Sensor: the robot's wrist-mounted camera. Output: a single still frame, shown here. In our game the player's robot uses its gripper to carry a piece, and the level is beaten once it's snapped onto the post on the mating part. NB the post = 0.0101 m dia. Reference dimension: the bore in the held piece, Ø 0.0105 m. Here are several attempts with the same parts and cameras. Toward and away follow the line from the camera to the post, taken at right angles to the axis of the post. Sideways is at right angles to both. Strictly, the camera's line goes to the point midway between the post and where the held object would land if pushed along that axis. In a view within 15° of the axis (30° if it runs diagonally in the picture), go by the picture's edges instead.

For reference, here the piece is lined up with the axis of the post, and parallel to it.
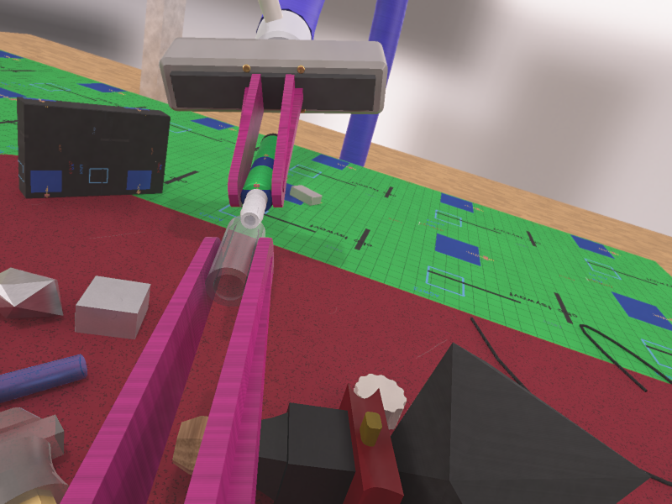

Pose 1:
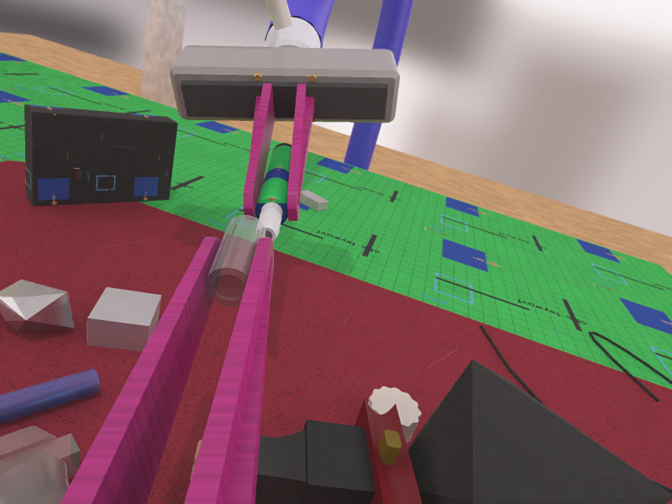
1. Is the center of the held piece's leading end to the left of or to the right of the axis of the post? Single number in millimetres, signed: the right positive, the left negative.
-8
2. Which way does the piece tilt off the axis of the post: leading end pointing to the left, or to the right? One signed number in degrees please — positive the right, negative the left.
0

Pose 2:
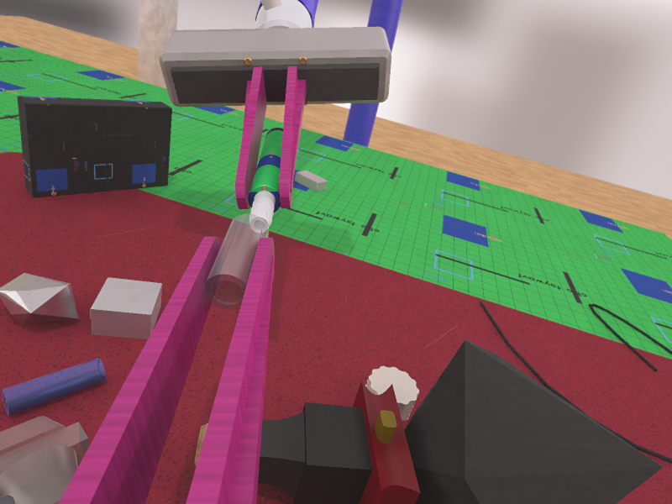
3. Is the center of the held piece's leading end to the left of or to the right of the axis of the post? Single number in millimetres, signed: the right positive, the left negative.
-3
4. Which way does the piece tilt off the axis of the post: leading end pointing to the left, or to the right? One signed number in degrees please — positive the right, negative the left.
3

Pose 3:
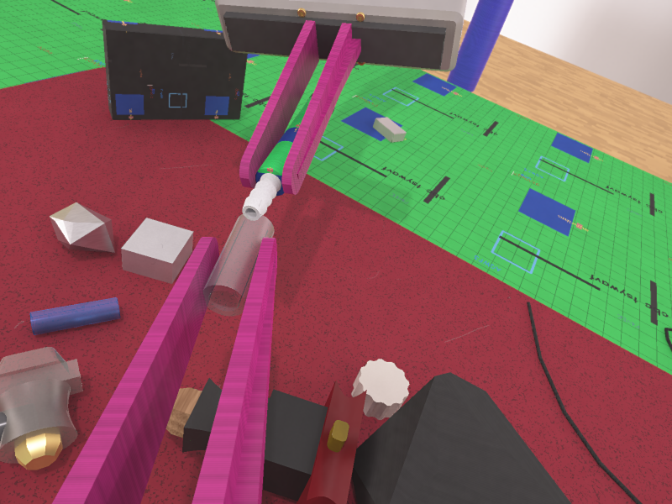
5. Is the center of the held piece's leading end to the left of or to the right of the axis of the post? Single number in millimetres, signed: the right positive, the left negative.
5
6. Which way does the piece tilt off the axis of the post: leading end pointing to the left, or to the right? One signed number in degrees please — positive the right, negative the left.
-6

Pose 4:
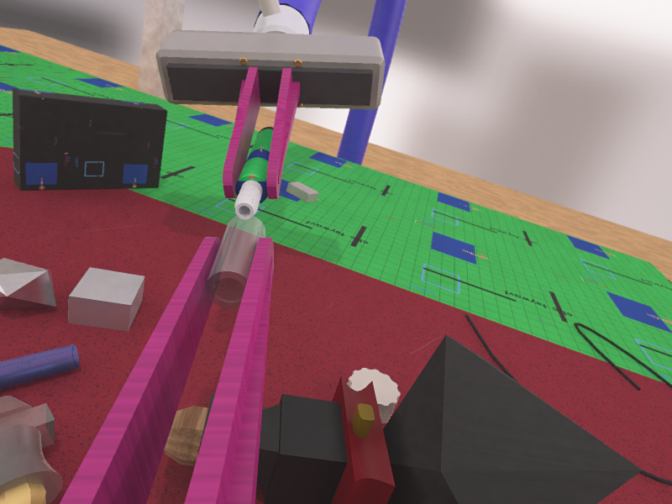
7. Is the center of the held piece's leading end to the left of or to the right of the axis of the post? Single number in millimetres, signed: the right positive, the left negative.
3
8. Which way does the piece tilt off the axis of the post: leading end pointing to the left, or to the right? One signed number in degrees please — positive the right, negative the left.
-1

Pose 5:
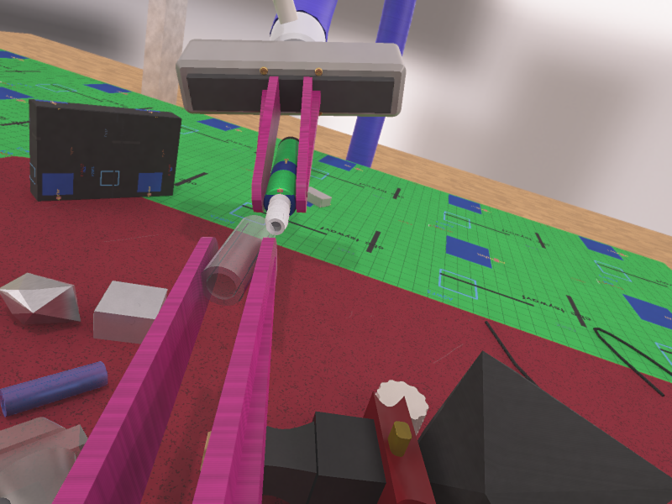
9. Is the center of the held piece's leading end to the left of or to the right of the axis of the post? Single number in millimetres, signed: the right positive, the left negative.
-7
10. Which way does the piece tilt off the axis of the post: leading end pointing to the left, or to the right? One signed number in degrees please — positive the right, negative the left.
10

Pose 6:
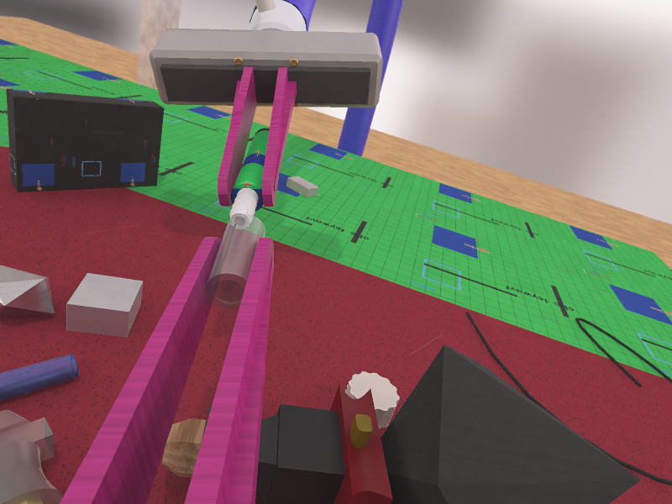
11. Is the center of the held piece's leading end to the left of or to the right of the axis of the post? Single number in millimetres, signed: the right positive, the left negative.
4
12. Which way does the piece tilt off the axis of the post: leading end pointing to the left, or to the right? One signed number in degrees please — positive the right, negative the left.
-1

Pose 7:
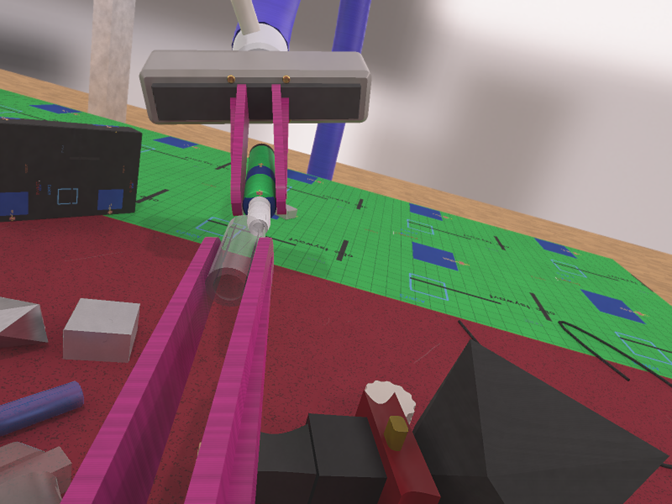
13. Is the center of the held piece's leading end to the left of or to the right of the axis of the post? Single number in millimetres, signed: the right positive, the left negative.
-5
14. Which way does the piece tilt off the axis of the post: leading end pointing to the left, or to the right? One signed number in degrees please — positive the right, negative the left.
6
